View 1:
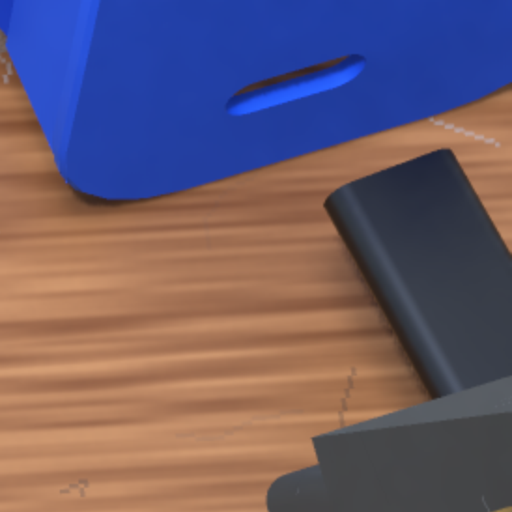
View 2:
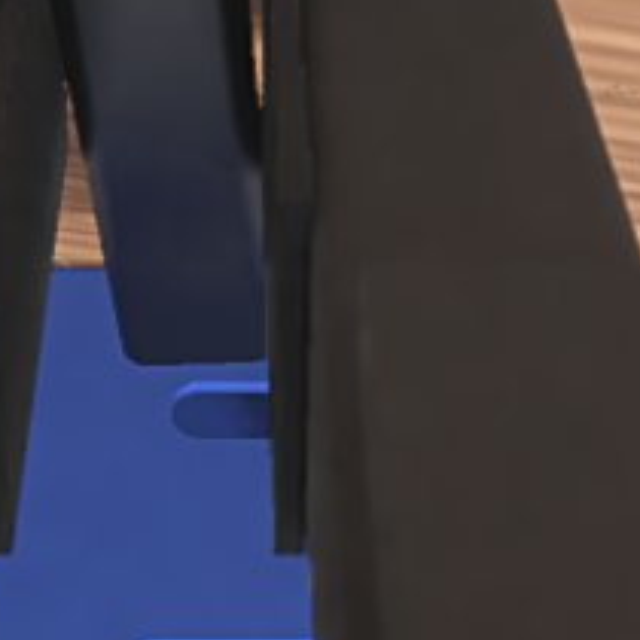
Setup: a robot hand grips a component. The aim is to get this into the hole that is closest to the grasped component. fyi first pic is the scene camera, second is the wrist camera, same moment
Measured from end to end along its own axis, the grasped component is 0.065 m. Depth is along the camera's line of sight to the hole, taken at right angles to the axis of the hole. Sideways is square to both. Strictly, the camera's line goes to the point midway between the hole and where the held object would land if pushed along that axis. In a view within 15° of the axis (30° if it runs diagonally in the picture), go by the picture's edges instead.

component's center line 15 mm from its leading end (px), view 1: (487, 355)
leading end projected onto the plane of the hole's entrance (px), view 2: (202, 408)
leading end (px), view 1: (388, 179)
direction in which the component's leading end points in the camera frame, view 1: [-0.39, -0.85, 0.36]
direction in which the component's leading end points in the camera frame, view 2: [0.07, 0.62, 0.79]
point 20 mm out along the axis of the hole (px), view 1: (407, 321)
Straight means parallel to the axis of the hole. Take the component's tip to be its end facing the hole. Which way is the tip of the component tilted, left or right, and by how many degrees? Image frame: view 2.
Right, 4 degrees
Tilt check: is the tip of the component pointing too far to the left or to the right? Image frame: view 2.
right
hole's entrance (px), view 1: (295, 84)
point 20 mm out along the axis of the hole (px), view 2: (253, 247)
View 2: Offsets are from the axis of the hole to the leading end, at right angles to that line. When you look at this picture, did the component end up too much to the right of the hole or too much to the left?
left
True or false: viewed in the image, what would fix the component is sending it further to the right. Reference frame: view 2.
True
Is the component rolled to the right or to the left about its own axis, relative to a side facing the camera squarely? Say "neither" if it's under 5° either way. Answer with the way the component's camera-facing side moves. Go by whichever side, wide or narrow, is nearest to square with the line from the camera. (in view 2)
left
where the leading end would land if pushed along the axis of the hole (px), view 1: (337, 73)
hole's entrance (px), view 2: (250, 410)
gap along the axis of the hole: 9.1 mm
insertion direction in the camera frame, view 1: [-0.32, -0.87, 0.37]
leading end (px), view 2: (200, 339)
